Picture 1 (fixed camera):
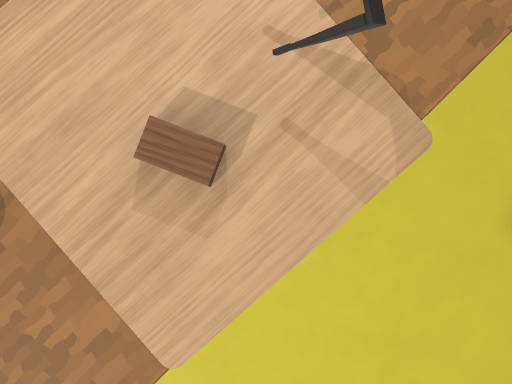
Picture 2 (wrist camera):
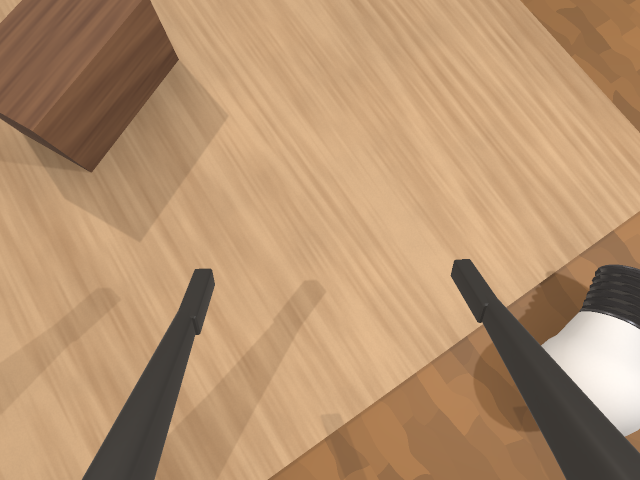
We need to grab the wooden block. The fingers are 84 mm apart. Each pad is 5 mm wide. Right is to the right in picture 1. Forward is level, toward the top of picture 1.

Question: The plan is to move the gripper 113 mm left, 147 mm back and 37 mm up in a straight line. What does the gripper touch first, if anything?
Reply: Nothing
